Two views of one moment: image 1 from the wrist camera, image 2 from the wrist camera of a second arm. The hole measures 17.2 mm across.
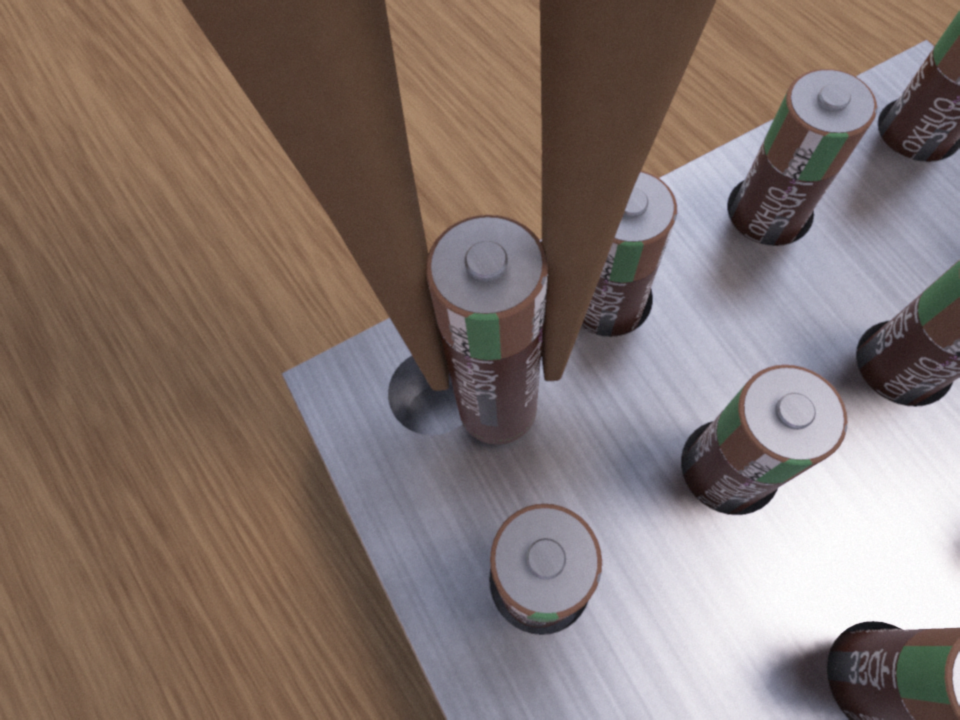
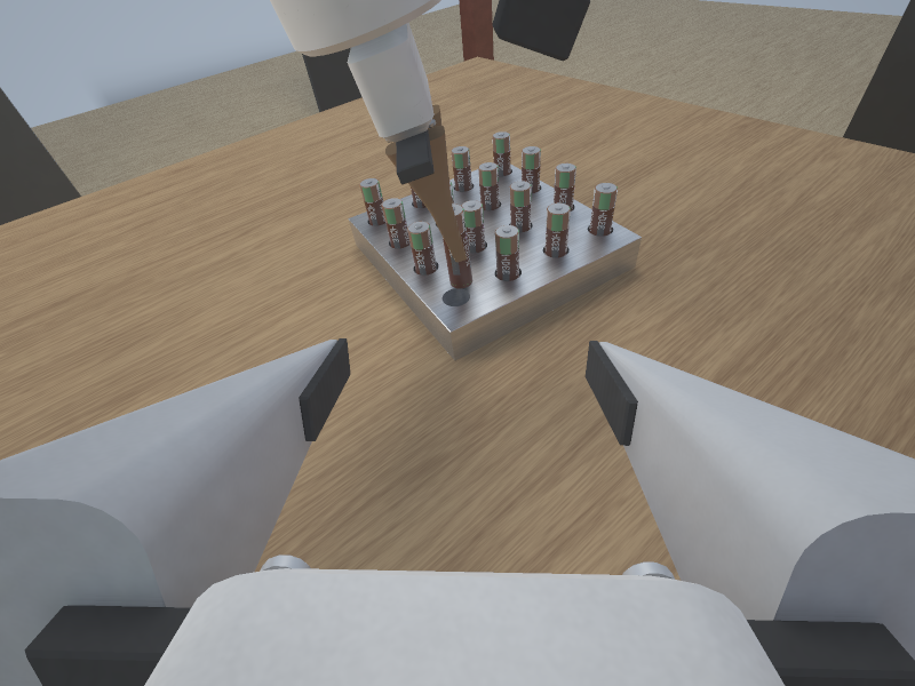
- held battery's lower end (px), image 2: (461, 282)
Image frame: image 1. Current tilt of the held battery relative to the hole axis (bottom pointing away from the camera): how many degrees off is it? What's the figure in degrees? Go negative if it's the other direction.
-1
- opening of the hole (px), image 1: (433, 391)
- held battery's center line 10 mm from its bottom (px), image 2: (459, 269)
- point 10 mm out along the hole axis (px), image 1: (426, 371)
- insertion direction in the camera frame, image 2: [0.10, 0.69, 0.71]
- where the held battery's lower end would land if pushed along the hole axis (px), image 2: (461, 284)
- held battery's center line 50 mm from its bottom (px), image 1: (486, 263)
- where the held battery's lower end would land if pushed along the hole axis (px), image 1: (498, 410)
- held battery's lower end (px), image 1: (497, 407)
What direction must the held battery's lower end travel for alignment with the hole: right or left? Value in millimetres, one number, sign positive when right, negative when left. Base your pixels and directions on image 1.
-10.9
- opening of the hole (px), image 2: (456, 297)
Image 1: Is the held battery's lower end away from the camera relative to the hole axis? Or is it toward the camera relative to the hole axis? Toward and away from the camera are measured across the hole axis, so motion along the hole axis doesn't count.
toward
